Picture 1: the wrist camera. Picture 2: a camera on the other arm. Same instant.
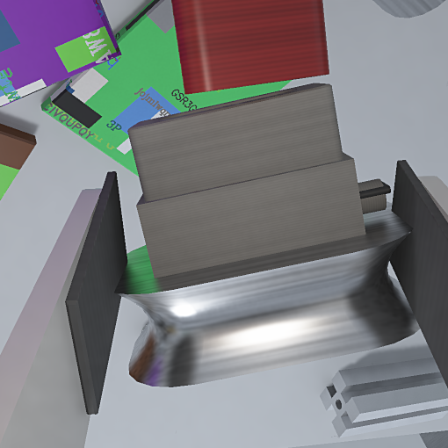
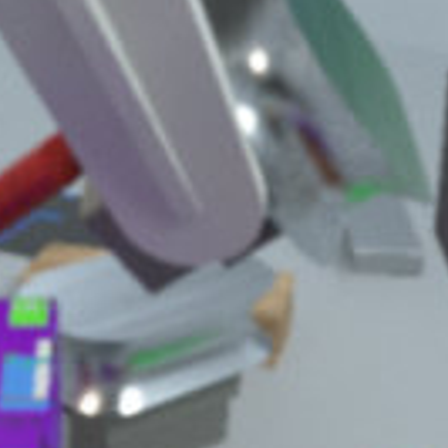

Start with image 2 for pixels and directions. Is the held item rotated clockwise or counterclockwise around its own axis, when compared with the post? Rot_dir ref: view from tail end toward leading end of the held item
counterclockwise

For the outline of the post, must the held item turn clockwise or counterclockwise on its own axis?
clockwise

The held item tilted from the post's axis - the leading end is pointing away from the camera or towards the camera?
towards

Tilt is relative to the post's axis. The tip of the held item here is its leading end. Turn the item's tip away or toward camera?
away
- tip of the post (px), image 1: [258, 84]
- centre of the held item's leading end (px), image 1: [227, 104]
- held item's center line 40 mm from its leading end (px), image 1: [272, 324]
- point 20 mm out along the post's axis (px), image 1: [273, 213]
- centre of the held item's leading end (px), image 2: [122, 198]
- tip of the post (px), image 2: [76, 148]
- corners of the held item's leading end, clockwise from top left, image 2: [96, 108], [160, 181], [153, 299], [76, 218]
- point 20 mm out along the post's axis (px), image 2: [178, 77]
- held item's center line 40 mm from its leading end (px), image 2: [348, 51]
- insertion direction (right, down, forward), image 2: [-0.76, 0.48, 0.44]
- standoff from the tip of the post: 2 mm
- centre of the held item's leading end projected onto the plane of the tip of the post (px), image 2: [110, 206]
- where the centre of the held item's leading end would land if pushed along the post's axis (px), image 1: [225, 89]
